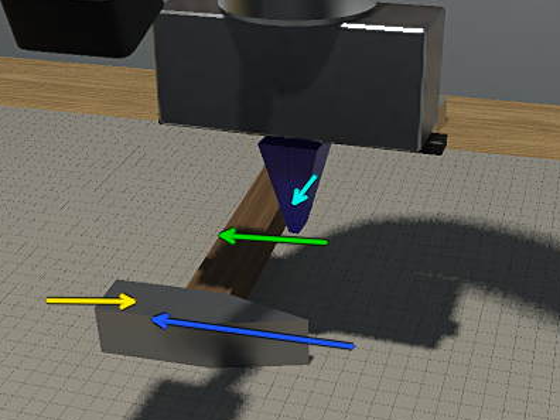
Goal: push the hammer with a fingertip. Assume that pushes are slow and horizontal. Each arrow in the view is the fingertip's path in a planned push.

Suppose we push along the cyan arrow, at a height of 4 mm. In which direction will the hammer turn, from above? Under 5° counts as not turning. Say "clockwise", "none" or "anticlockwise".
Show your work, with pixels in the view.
The push goes from (314, 176) to (294, 202).
In the view, it goes mostly down.
The center of mass is at (193, 317). Projected to the push's height, it's at (194, 331).
The push's line passes through the center of mass.
Pushing down, through the center of mass, slides it with almost no turn.
Answer: none
